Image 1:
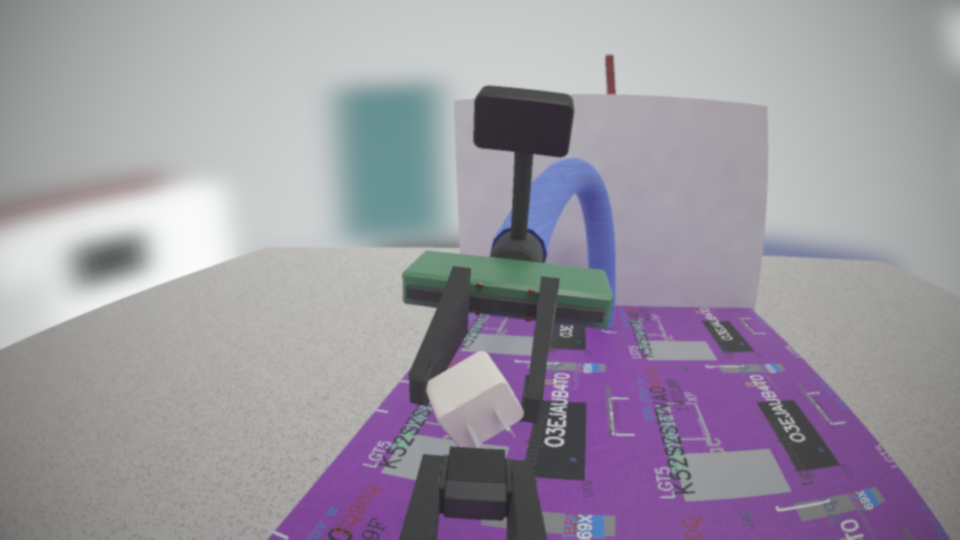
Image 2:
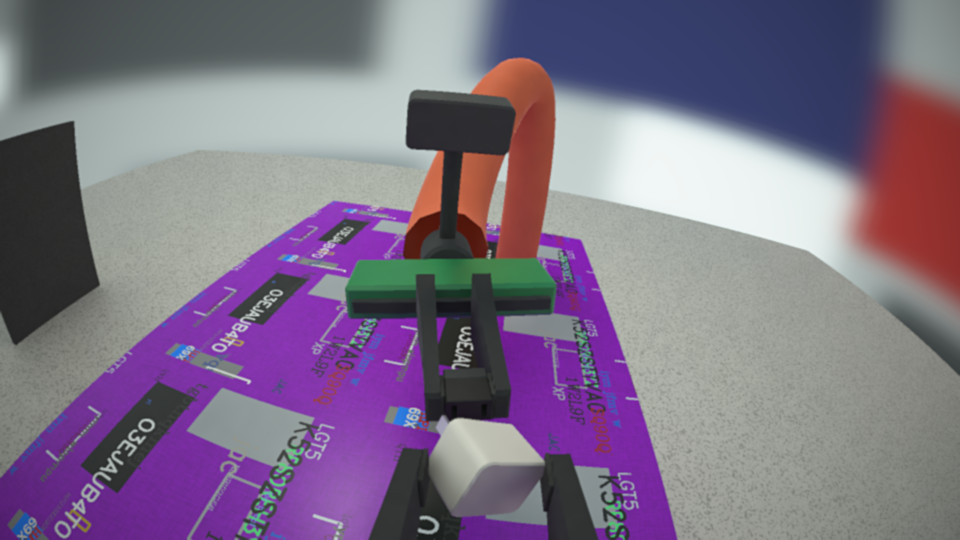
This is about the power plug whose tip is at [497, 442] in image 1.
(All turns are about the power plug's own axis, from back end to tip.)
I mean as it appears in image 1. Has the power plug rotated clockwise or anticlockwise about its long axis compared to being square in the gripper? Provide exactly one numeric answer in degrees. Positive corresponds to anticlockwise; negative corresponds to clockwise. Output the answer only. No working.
29

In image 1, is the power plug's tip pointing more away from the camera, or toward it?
Toward

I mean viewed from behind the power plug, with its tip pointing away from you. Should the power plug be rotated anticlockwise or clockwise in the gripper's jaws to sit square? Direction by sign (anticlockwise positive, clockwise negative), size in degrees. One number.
29

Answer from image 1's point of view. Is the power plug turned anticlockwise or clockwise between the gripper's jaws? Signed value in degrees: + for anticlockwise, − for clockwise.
29
